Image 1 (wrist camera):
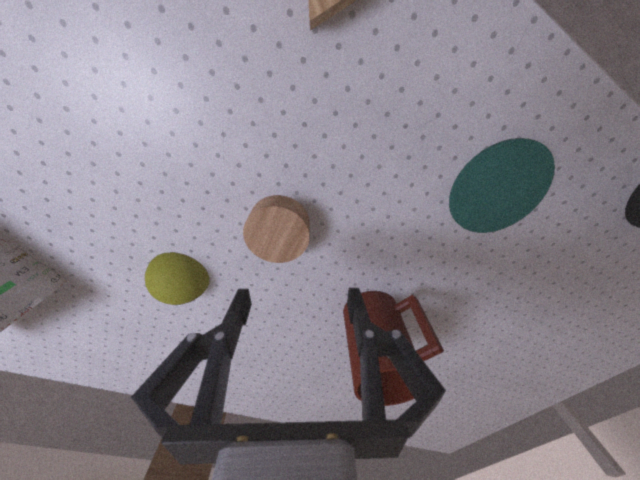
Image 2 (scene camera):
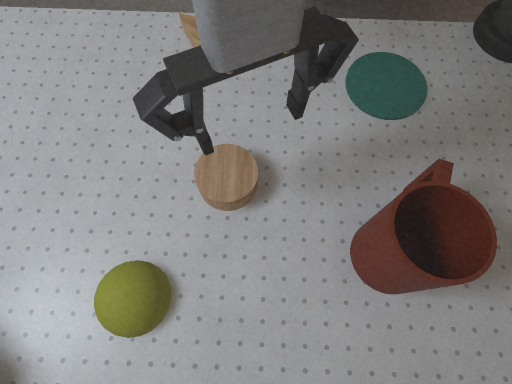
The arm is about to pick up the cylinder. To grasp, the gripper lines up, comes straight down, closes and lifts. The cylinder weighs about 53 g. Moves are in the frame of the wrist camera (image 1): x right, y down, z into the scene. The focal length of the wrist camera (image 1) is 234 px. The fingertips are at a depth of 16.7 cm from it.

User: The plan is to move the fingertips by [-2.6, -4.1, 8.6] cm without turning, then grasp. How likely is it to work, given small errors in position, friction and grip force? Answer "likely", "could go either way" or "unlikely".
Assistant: likely

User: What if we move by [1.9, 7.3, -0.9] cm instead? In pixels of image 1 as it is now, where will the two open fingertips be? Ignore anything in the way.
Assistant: [275, 409] and [377, 406]

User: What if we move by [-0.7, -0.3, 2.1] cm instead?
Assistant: [249, 286] and [336, 286]
